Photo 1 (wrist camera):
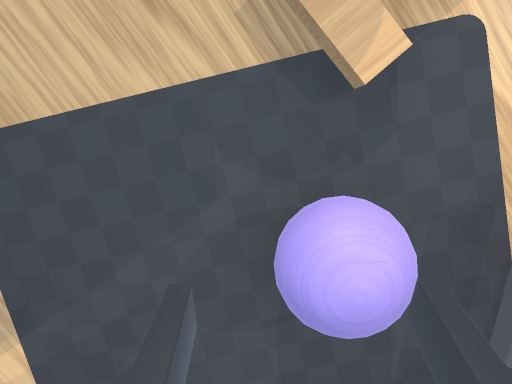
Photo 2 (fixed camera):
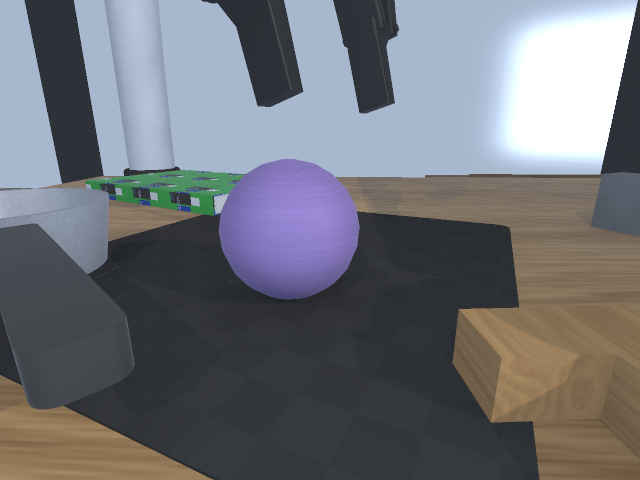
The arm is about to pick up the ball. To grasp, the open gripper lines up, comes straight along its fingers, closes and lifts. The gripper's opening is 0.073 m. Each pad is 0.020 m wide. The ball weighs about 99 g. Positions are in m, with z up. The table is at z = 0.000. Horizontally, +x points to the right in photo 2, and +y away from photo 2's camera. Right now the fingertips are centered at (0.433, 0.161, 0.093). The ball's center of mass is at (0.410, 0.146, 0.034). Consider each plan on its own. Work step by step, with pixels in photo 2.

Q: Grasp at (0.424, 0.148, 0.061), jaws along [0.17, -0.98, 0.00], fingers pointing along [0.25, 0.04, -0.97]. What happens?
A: Open fingertips: (308, 166) and (335, 184)
Their height above the table: 0.061 m
Way in: clear.
The fingers overlap it by 0.010 m from their tips.
They meet a corner or a slope.
That's too steep for friction to hold.
Answer: It slips out of the fingers as they lift.

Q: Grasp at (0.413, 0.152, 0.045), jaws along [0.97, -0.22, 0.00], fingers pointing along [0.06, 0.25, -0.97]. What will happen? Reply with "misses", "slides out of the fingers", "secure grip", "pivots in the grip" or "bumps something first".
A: Open fingertips: (229, 203) and (368, 209)
Their height above the table: 0.045 m
Way in: clear.
The fingers overlap it by 0.025 m from their tips.
Width at the pads: 0.065 m
Once gripped, the pads press on it about 10° from head-on.
Weight: about 99 g
Center of mass: (290, 229)
The pads can hold that.
Answer: secure grip
